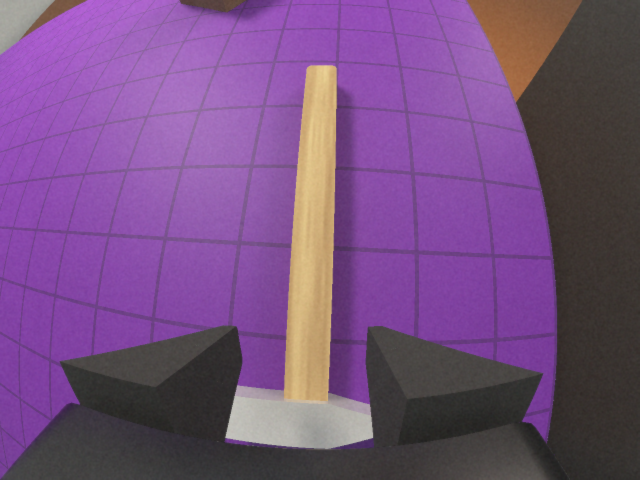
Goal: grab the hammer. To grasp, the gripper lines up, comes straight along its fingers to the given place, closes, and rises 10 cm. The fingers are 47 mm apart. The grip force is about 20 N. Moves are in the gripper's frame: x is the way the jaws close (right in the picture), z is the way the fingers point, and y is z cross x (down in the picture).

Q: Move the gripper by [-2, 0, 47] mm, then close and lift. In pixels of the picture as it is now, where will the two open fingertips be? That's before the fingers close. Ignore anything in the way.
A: [259, 293] and [351, 293]

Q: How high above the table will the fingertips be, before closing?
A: 27 mm

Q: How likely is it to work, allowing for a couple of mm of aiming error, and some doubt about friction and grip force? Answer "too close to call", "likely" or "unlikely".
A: unlikely
